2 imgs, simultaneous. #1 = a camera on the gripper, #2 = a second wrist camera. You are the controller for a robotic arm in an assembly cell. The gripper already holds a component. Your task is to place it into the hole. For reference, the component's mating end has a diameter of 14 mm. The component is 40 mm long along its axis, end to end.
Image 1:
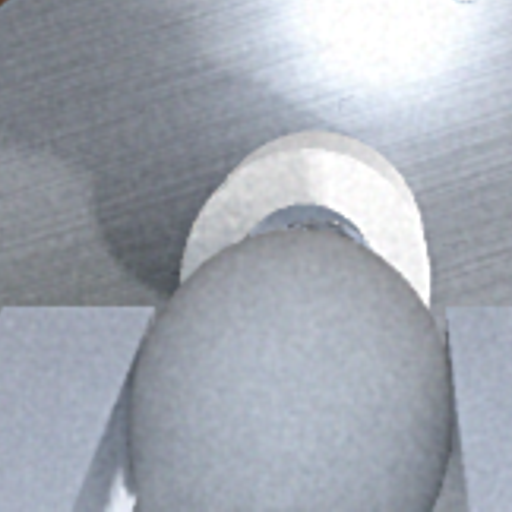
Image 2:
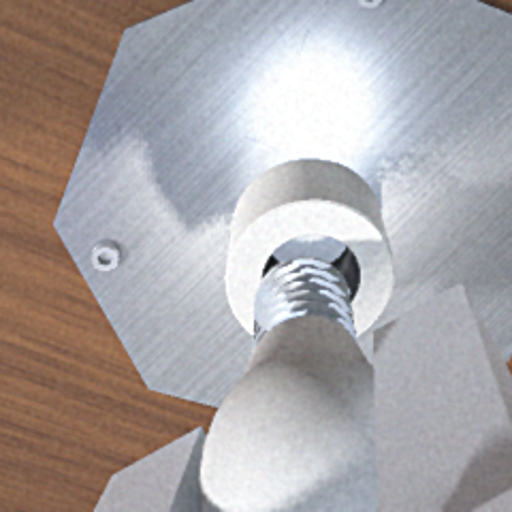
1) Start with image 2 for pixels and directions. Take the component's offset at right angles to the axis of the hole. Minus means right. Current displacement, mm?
1 mm
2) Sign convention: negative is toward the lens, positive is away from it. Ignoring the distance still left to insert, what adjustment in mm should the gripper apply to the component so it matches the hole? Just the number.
-1
